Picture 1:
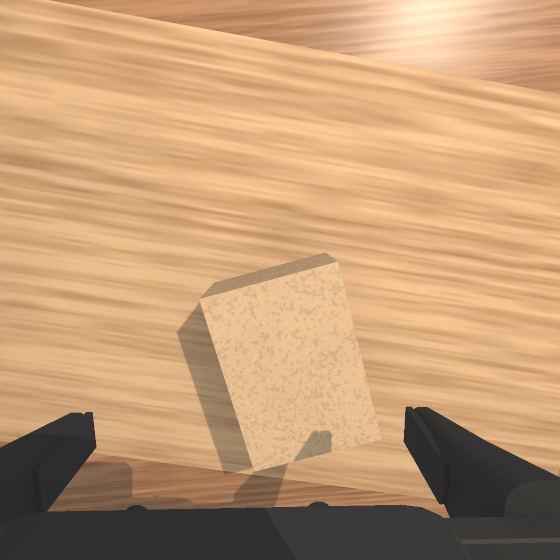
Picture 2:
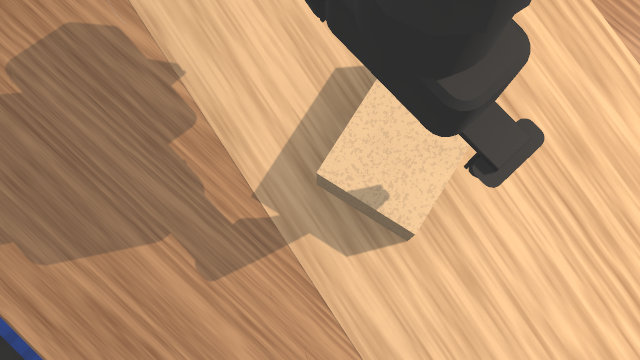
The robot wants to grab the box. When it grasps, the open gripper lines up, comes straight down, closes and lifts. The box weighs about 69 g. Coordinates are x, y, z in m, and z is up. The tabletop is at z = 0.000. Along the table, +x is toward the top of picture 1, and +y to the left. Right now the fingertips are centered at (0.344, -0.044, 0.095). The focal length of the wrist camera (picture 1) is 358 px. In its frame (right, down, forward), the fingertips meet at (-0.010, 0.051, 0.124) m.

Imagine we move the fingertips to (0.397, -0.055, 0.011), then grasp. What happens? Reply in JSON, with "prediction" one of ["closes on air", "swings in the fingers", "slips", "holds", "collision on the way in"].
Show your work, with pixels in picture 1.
Open fingertips: (182, 251) and (376, 249)
Their height above the table: 0.011 m
Way in: clear.
The fingers overlap it by 0.031 m from their tips.
They meet a corner or a slope.
That's too steep for friction to hold.
Answer: {"prediction": "slips"}

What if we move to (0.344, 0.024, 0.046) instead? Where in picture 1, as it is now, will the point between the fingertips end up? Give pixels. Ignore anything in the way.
(115, 368)

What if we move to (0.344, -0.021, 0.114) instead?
(168, 464)

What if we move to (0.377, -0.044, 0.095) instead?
(248, 335)

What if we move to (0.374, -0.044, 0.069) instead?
(253, 320)

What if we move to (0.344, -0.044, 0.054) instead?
(256, 374)

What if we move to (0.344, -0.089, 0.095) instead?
(381, 425)

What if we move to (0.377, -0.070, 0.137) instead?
(357, 399)
